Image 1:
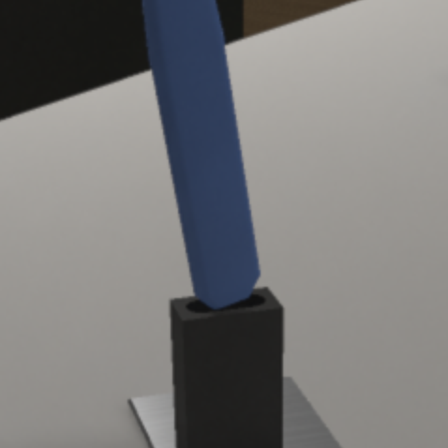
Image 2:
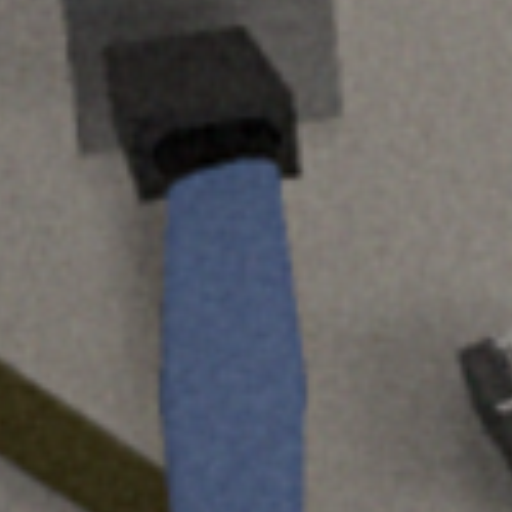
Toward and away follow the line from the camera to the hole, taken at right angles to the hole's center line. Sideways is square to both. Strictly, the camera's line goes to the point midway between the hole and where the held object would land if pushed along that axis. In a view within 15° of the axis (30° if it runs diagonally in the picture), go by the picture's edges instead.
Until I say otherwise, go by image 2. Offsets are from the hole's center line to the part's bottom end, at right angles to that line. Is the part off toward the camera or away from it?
away
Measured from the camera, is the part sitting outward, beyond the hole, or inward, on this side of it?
Outward
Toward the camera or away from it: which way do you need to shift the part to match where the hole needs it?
Toward
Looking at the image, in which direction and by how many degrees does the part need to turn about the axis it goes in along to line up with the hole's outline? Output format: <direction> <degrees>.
clockwise 10
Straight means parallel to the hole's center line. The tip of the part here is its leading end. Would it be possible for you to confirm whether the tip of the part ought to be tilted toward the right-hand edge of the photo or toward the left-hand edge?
It ought to be tilted toward the left-hand edge.
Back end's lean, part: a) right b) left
b
